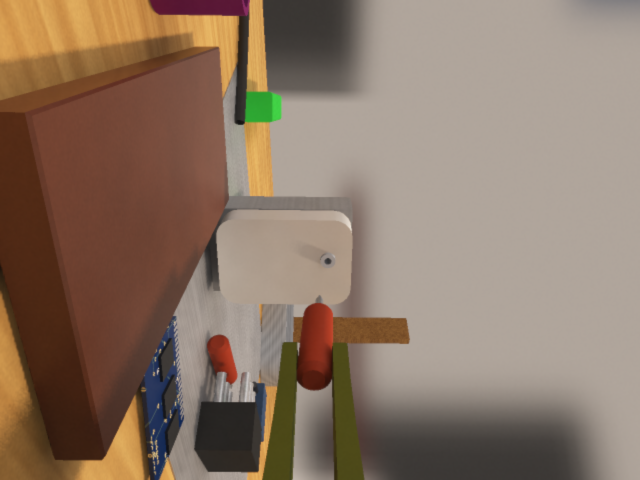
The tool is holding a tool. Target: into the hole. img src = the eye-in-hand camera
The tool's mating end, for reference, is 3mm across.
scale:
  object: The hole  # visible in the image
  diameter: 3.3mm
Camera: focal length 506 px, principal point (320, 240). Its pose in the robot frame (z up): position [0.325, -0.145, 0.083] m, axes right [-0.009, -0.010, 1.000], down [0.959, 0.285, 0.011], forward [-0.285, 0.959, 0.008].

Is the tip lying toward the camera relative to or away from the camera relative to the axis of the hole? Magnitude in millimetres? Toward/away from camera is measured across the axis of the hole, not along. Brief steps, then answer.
Tip at (319, 295), hole at (327, 261)
Gap along the axis ≈ 39.4 mm
Pushed straight in, it lands at (319, 253)
Its miss has a component of 7.6 px toward the camera
Scale that way ≈ 1.97 px/mm
Offset = 7.6 / 1.97 = 3.9 mm
Answer: 3.9 mm toward

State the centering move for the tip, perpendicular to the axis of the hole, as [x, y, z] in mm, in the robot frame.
[2.9, 2.3, 3.9]

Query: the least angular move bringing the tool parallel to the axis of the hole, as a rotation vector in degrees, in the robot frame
[-2, -1, 2]

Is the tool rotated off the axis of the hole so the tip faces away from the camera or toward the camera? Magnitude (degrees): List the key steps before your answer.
Tip at (319, 295)
50 mm back along its center line: (314, 372)
If it were straight, that would be at (320, 376)
The difference has a component of 3.9 px toward the camera
At about 2.77 px/mm, that's 3.9 / 2.77 = 1.4 mm
Its back end leans asin(1.4 / 50) = 2° that way, so its tip points away from the camera
Answer: 2° away

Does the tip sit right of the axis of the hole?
no

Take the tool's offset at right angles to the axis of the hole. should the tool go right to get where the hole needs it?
yes

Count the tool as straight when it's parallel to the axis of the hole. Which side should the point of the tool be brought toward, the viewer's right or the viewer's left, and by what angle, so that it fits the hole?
The viewer's left, 2°

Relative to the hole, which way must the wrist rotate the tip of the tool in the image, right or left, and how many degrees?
Left, 2 degrees
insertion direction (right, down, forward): [0.00, -0.38, 0.92]
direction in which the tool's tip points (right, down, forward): [0.03, -0.36, 0.93]
